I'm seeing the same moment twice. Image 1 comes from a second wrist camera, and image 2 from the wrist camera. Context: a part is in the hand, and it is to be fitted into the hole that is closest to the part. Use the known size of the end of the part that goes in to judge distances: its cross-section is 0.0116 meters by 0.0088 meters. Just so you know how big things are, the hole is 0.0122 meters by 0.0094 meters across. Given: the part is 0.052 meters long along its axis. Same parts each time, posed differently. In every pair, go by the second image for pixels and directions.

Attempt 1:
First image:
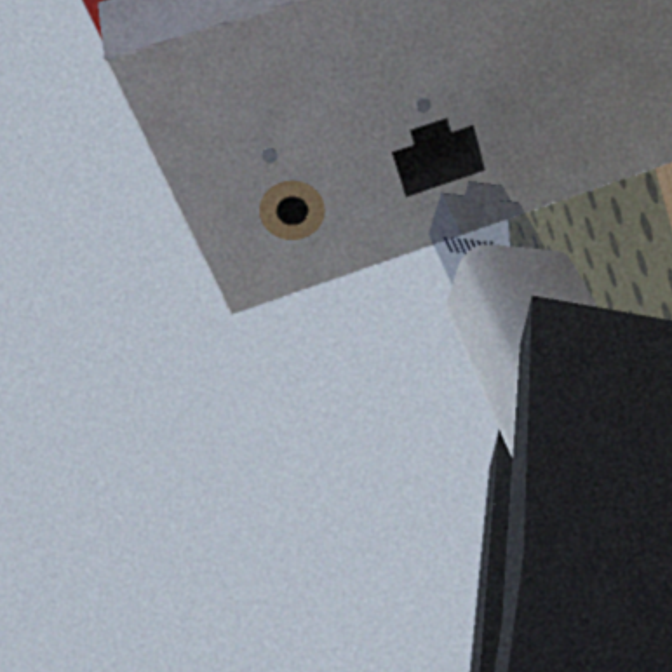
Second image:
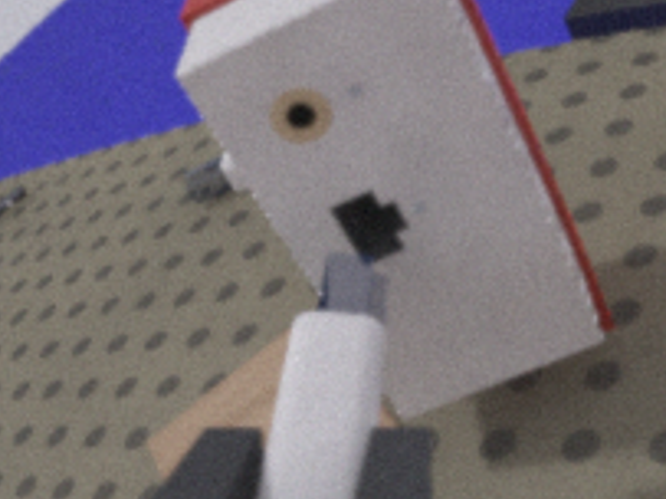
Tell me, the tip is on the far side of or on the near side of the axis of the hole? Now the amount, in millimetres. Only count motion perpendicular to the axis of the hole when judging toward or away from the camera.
2.5 mm to the far side
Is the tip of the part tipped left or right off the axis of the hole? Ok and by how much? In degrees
7.5° right
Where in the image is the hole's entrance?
(367, 229)
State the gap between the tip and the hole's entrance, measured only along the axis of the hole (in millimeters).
10.8

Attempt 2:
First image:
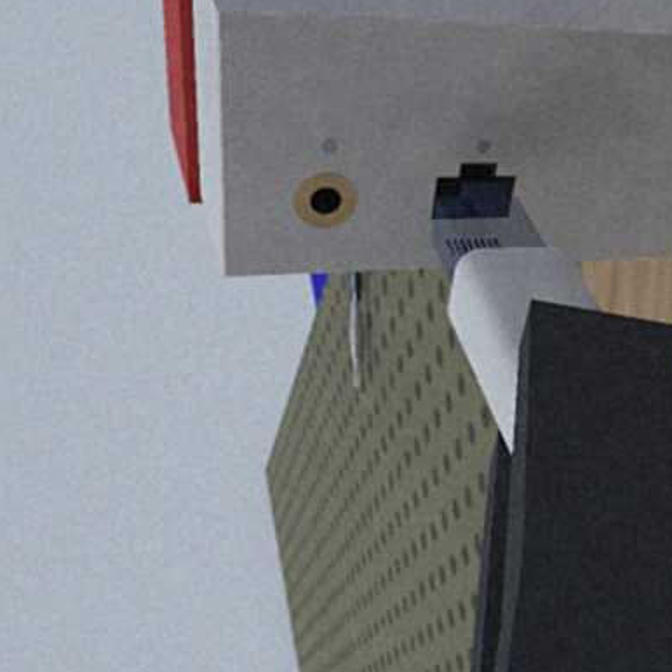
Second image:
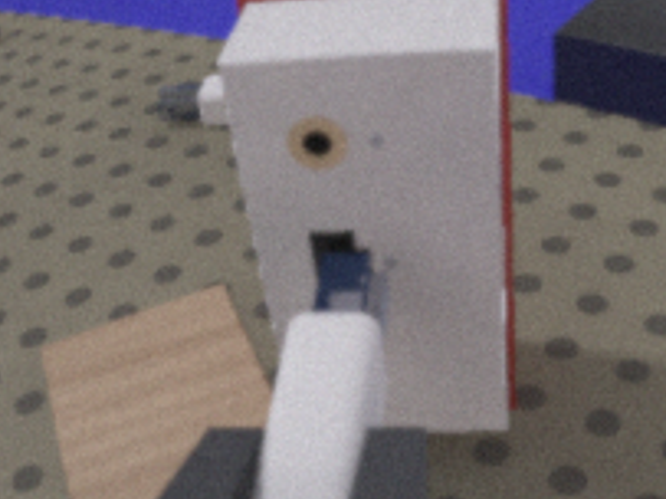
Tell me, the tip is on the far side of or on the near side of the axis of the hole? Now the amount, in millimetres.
4.8 mm to the near side
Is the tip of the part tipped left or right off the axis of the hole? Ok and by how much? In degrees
0.0°
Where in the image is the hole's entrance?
(335, 262)
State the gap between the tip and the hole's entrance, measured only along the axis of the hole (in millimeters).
10.6

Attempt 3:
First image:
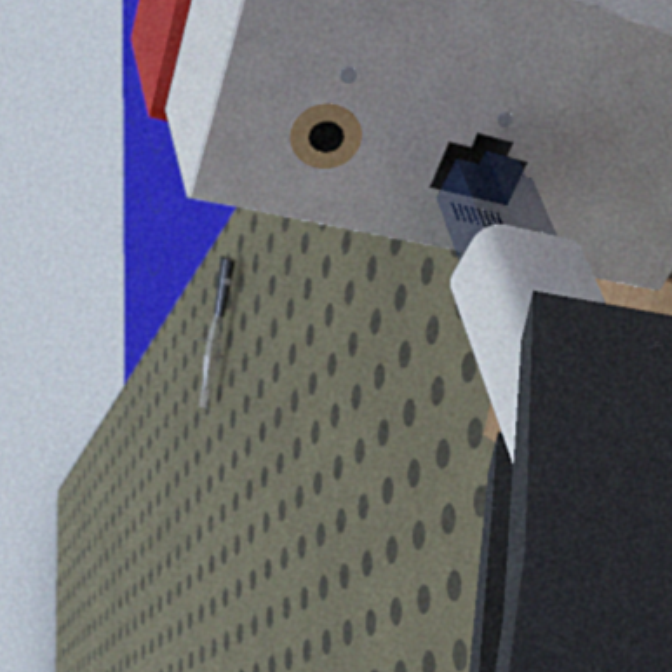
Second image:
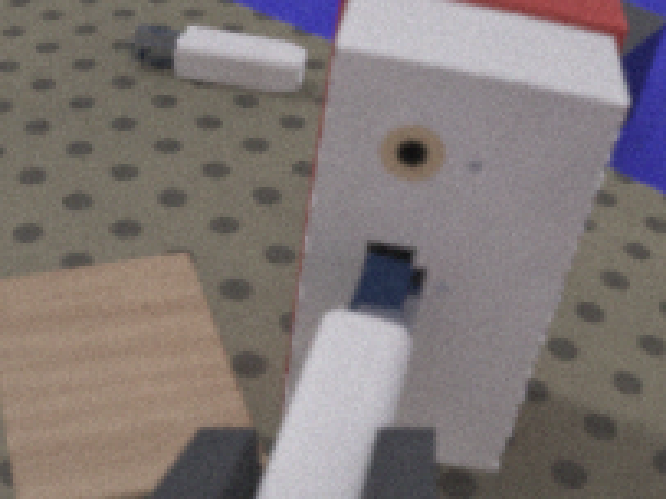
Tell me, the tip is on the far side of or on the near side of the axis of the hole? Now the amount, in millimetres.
0.3 mm to the near side
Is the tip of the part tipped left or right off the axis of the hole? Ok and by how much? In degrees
7.0° right
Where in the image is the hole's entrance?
(385, 276)
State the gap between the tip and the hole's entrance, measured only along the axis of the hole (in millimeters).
3.0

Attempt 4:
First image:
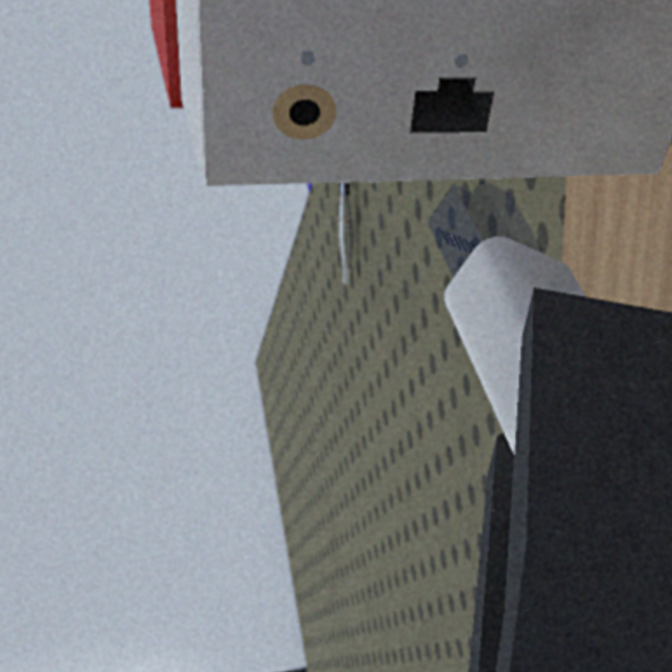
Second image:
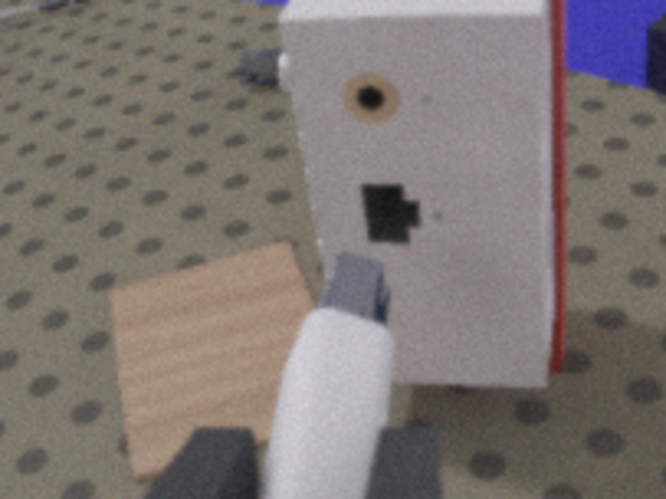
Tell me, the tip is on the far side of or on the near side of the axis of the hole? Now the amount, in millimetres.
2.9 mm to the near side
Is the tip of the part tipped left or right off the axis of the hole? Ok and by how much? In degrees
5.2° left
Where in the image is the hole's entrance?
(385, 214)
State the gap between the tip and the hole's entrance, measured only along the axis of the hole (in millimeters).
22.6
